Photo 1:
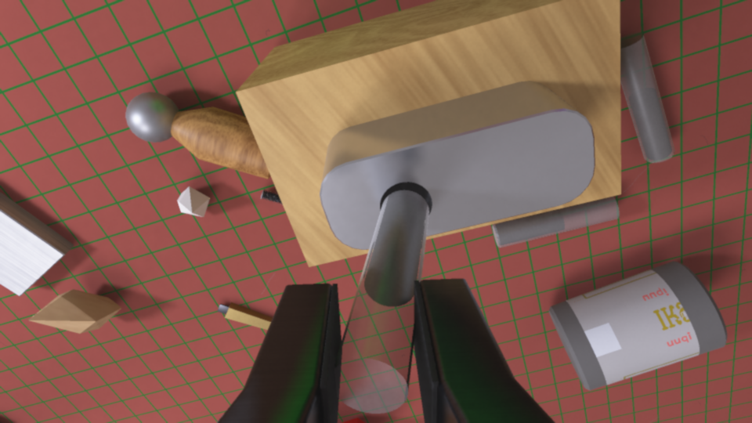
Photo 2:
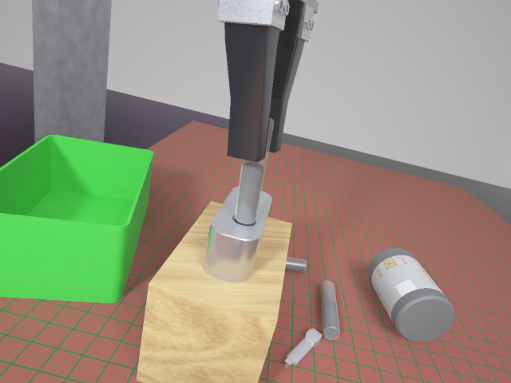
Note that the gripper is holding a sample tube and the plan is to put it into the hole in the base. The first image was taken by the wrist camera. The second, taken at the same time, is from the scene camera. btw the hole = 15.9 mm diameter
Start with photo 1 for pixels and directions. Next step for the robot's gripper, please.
Tilt the sample tube's tail end 10.0° right, pivoting on its tip. Move the sample tube 0.7 mm towards the camera. Then slide it straight in.
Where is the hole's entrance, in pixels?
[406, 205]
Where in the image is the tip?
[405, 209]
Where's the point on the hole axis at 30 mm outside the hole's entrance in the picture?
[415, 264]
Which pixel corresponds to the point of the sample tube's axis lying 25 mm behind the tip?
[395, 257]
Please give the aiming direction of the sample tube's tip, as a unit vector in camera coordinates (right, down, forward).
[0.15, -0.48, 0.86]
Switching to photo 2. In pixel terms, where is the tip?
[245, 218]
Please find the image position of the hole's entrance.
[244, 219]
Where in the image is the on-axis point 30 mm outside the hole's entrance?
[254, 176]
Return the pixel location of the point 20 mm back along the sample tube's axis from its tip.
[249, 191]
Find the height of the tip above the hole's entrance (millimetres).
1.3
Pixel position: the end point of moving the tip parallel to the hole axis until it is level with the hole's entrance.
[245, 220]
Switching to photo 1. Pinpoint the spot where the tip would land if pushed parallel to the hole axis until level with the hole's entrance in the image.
[405, 207]
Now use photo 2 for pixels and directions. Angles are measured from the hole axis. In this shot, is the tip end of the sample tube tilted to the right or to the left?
It's tilted to the right.
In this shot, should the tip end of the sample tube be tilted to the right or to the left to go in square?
It should be tilted to the left.
